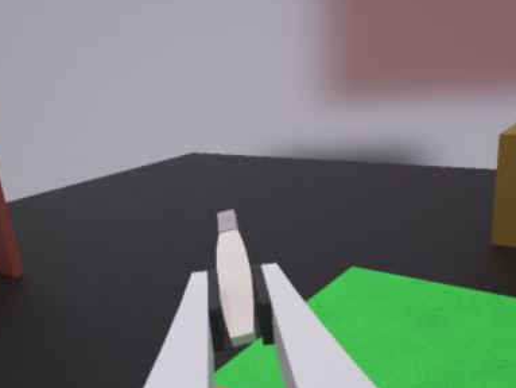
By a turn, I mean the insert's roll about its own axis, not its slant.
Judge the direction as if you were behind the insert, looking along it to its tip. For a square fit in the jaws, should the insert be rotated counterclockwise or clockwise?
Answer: clockwise

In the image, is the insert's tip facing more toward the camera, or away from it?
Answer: away
